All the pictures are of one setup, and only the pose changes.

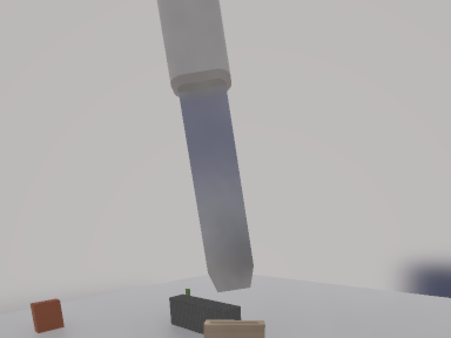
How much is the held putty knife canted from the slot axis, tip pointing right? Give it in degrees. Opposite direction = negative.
9.0
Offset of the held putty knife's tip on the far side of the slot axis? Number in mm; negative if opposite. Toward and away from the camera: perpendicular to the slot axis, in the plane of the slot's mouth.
0
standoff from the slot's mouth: 12 mm

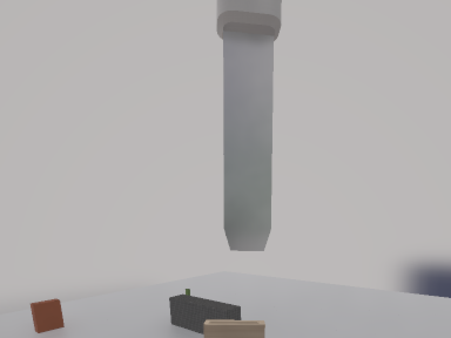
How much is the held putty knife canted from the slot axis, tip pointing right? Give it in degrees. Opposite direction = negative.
0.0
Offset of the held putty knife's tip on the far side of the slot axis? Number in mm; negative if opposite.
-1
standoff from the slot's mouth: 27 mm
